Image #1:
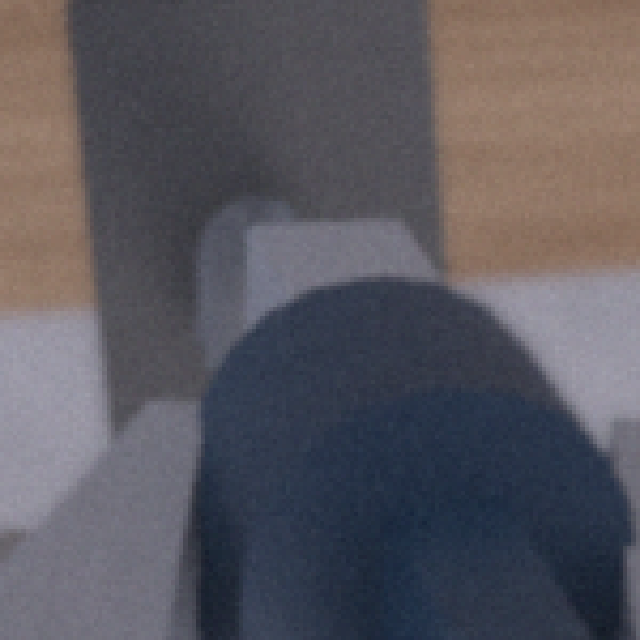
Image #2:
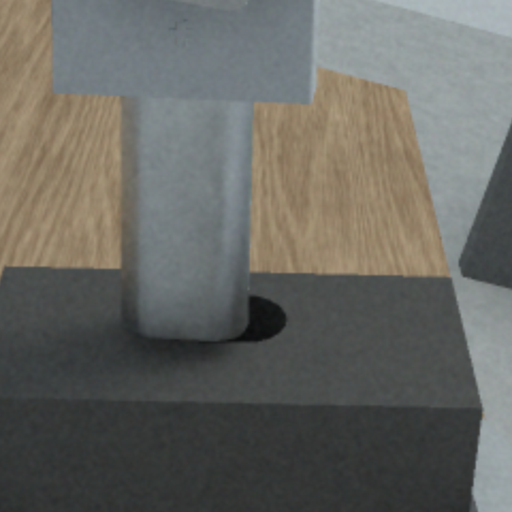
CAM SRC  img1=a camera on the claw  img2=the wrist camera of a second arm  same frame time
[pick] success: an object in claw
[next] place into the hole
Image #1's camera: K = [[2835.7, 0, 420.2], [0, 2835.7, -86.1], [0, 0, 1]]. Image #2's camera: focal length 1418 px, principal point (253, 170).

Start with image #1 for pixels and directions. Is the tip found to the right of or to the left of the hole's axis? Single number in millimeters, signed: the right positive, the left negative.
-3.4
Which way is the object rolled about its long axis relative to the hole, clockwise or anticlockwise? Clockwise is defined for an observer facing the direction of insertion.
Clockwise
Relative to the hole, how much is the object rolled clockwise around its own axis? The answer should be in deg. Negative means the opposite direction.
6
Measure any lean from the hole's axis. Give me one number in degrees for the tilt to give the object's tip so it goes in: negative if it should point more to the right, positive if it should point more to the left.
-13°
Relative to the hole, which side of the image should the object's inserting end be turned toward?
Right
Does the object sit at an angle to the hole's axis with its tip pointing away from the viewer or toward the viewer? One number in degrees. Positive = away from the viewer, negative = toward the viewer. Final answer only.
3
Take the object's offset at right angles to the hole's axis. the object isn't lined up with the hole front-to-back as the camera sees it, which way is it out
forward, toward the camera
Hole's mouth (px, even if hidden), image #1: (308, 322)
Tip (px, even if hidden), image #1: (252, 285)
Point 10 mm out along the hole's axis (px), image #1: (300, 391)
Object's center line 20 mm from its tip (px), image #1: (321, 418)
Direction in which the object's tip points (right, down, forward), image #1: [-0.22, -0.20, 0.95]
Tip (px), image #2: (184, 326)
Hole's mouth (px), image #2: (217, 317)
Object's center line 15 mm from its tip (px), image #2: (186, 151)
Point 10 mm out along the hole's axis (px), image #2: (220, 215)
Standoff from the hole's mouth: 0.9 mm
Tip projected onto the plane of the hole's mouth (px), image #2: (184, 335)
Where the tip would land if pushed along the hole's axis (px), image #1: (253, 279)
